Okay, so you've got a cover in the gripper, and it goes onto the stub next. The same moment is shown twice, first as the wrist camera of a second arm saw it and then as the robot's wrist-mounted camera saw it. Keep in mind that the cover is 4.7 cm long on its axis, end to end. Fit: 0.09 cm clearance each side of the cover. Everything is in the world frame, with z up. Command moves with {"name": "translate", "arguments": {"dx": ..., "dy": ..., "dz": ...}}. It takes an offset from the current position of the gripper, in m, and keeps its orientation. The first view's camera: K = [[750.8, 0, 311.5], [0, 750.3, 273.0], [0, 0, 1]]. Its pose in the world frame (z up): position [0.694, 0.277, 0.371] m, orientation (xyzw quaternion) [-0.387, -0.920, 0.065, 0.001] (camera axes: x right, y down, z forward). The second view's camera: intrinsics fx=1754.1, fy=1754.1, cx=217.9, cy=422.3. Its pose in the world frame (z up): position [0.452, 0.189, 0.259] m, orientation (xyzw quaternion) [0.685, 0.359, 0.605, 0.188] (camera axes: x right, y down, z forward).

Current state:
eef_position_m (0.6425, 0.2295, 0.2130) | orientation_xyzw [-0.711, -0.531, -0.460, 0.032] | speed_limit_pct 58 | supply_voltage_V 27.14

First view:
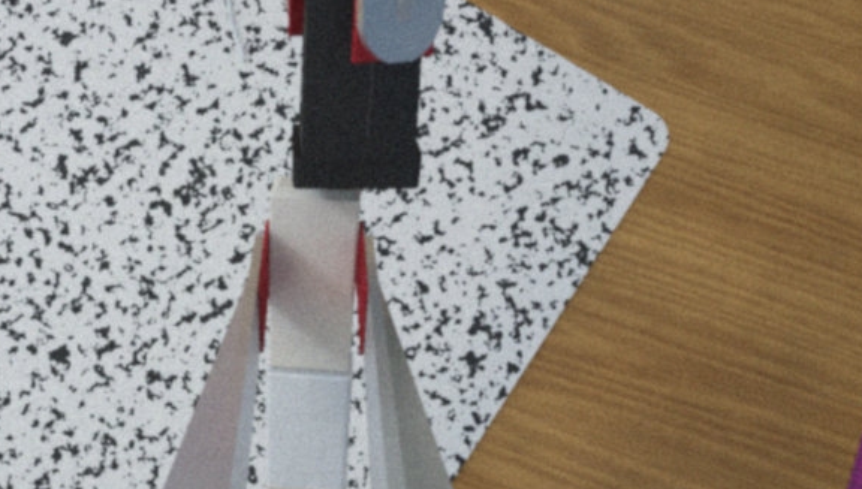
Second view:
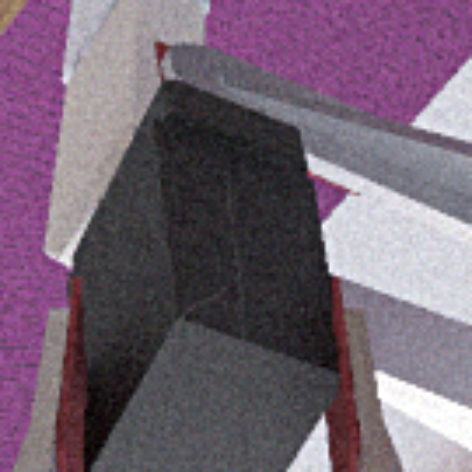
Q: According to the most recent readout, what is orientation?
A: [-0.711, -0.531, -0.460, 0.032]
